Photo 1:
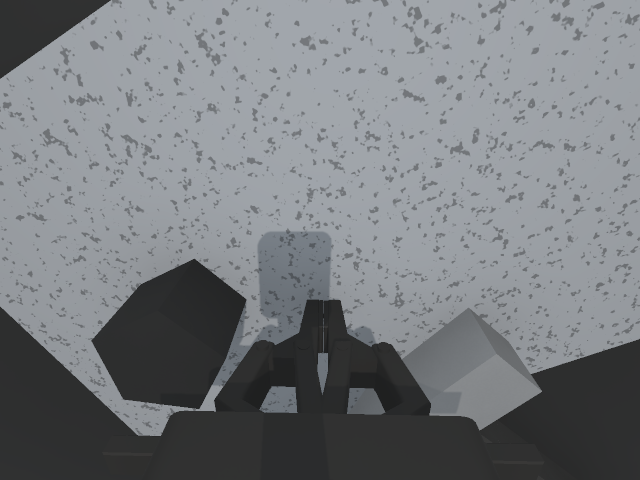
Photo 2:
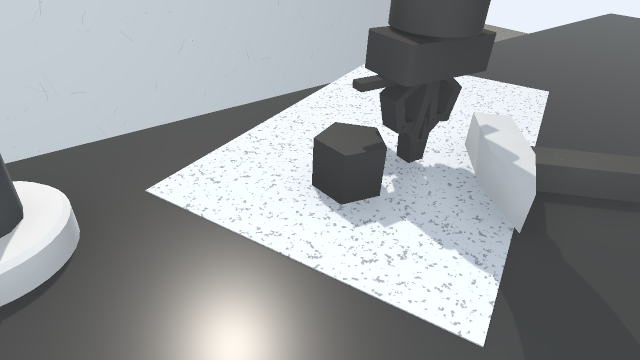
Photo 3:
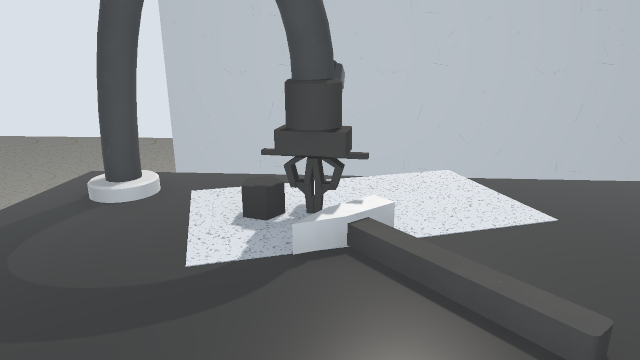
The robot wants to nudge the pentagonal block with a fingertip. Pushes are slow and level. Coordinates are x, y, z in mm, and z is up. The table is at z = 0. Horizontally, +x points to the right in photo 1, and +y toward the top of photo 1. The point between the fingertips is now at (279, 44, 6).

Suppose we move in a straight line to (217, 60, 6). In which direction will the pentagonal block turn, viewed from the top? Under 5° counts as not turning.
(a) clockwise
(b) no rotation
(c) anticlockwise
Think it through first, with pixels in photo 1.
The push goes from (323, 312) to (184, 282).
In photo 1, it goes mostly left.
The center of mass is at (178, 332). Projected to the push's height, it's at (189, 313).
The push's line passes above the center of mass.
Pushing left, above the center of mass, turns it counterclockwise.
Answer: c

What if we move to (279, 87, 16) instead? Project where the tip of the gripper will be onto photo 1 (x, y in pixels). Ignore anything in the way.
(323, 237)

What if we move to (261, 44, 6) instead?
(283, 312)
